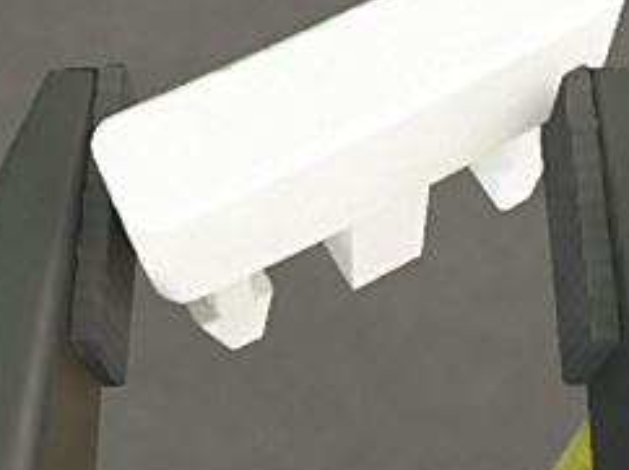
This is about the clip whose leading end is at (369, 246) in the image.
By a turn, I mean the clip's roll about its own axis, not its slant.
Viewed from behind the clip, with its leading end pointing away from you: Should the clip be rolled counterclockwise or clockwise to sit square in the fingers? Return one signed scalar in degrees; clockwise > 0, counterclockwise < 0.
28.8
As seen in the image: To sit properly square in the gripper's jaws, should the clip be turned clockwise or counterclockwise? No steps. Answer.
clockwise
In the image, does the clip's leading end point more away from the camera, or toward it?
away
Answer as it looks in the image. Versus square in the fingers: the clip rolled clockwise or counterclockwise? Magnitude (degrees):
counterclockwise, 28.8 degrees
